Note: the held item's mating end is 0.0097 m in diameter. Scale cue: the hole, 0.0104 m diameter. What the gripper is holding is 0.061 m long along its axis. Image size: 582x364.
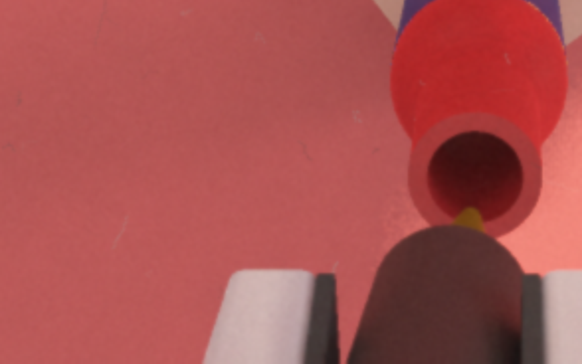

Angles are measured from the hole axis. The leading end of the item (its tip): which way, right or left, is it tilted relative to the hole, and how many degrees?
Right, 4°
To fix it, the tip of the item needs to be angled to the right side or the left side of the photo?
It needs to be angled to the left side.
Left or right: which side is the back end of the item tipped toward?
Left
